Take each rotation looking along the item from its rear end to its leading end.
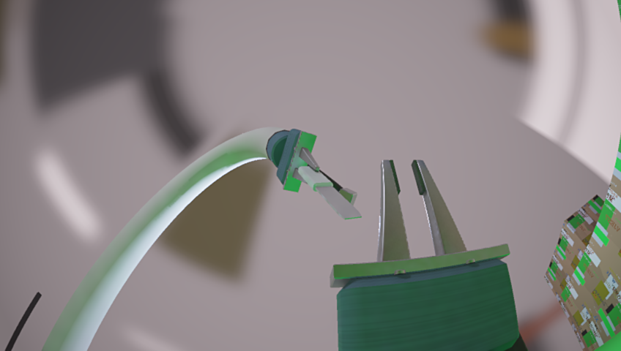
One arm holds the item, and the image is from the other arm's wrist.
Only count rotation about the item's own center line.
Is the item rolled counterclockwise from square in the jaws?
no
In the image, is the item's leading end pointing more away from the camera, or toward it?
toward
